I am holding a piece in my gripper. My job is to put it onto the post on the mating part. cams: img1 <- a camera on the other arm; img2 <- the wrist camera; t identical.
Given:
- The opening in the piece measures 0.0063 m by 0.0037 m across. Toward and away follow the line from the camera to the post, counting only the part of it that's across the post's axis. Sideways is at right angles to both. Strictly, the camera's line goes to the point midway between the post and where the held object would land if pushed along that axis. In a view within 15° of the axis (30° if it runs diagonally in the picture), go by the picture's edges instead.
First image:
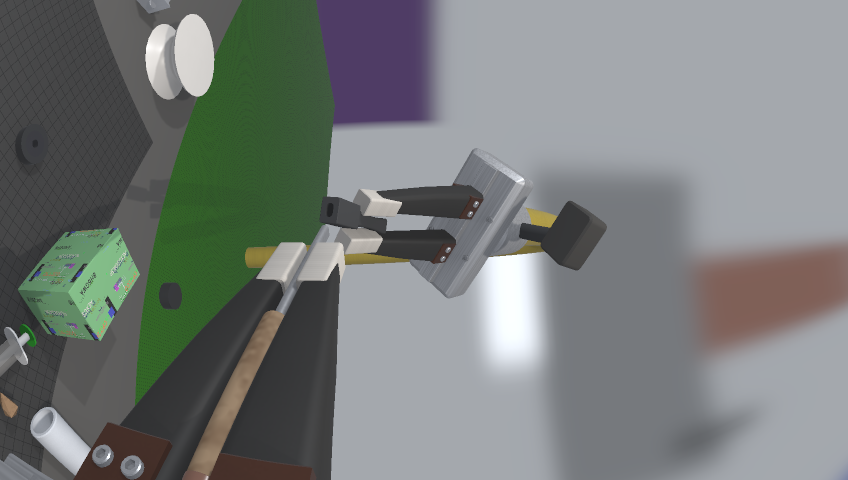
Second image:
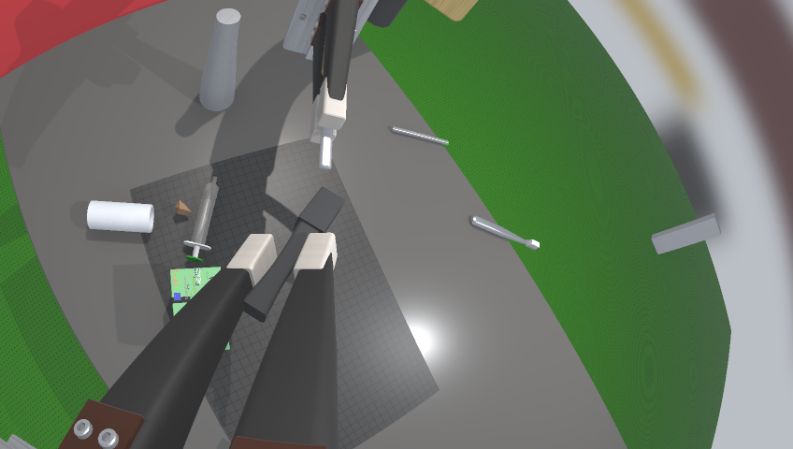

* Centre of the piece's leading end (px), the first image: (329, 209)
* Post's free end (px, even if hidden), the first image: (325, 230)
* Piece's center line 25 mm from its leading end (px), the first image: (353, 217)
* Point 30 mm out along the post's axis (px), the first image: (340, 204)
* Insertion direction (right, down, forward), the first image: [0.00, 0.44, -0.90]
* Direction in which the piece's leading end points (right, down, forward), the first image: [-0.25, -0.08, -0.96]
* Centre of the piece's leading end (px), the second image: (330, 199)
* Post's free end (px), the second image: (325, 168)
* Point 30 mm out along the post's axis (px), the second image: (323, 230)
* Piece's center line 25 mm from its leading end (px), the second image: (304, 235)
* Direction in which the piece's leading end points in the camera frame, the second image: [0.28, -0.61, 0.74]
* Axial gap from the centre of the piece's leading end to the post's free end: 14 mm
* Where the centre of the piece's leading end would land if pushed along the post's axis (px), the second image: (331, 171)
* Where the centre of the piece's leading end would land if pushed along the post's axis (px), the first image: (321, 223)

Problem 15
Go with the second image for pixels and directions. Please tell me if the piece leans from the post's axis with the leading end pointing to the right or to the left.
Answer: Right

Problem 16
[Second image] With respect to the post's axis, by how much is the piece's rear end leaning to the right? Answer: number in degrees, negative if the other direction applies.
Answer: -24

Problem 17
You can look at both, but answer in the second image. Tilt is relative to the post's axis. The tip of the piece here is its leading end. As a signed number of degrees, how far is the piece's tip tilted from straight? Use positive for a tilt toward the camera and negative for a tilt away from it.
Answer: -25°

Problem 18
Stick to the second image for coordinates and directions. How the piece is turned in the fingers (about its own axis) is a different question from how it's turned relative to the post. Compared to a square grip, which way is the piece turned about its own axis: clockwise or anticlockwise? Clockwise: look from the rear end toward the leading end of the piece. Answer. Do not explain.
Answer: Clockwise

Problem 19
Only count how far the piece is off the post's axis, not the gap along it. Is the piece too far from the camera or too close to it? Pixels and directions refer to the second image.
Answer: Too far from the camera, by 2 mm.

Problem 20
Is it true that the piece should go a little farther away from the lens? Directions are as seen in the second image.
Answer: No
